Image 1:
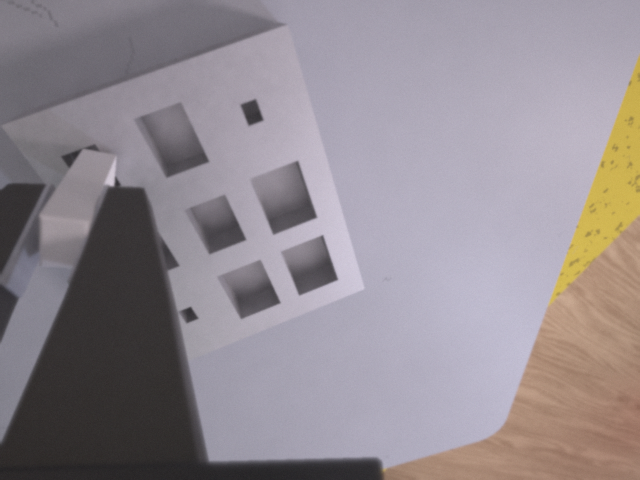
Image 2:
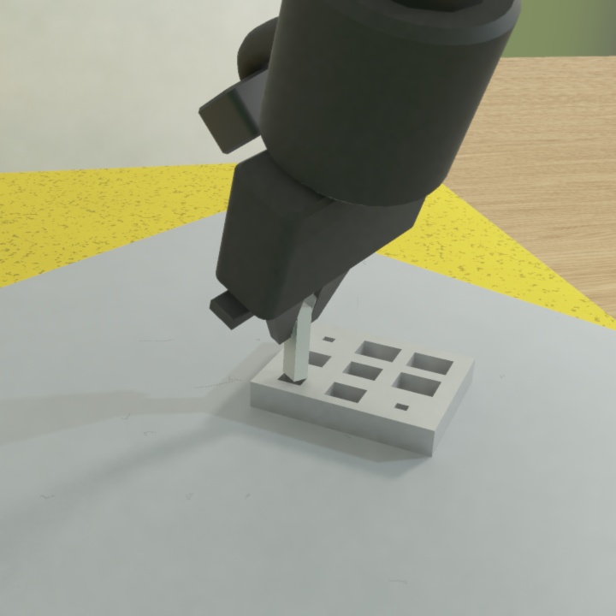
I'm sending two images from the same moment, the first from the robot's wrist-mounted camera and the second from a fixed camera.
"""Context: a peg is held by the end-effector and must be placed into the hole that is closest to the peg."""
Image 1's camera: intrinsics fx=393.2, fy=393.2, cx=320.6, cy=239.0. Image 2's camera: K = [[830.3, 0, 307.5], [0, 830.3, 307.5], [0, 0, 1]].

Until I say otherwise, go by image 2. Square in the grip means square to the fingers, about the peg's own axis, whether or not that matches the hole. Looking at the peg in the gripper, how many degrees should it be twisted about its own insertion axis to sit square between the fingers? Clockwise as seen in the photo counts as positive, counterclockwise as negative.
-14°
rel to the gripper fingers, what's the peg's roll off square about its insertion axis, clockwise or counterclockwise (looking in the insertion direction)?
clockwise
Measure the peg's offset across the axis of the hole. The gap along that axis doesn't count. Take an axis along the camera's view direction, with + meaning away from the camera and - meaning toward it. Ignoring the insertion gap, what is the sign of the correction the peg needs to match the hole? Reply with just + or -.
-
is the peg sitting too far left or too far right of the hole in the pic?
too far right
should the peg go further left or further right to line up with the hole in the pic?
further left
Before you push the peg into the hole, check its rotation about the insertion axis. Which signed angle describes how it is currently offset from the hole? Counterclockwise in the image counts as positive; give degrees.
-34°
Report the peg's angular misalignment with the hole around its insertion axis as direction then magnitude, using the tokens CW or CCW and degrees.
CW 34
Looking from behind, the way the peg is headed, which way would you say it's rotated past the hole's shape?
Clockwise.
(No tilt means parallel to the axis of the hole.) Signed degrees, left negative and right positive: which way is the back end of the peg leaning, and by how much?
+2°
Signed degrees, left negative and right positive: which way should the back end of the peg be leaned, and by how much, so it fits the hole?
-2°
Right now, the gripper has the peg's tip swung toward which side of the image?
Left
